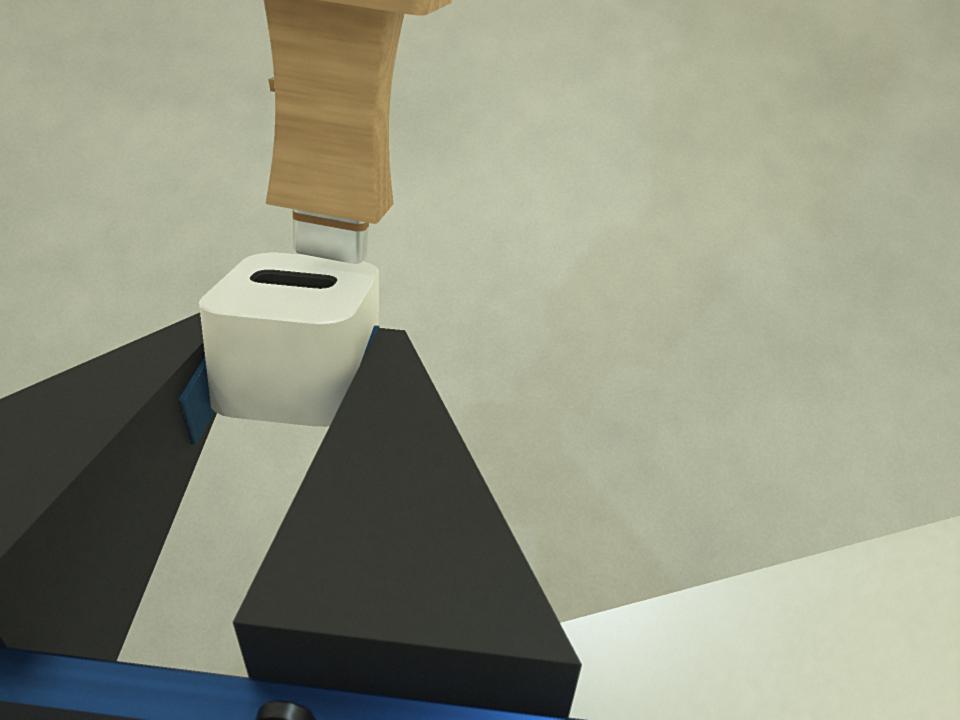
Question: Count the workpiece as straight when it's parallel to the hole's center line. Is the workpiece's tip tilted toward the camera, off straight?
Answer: No.
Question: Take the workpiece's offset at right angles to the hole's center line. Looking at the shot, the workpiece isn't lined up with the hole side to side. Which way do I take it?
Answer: Left
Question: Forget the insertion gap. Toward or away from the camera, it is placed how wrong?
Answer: Too far away from the camera
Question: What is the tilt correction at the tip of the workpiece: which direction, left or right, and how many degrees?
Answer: Right, 3°
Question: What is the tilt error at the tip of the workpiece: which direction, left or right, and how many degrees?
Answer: Left, 3°
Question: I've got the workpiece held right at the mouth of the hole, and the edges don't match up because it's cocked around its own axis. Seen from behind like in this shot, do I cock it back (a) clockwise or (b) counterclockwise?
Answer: b
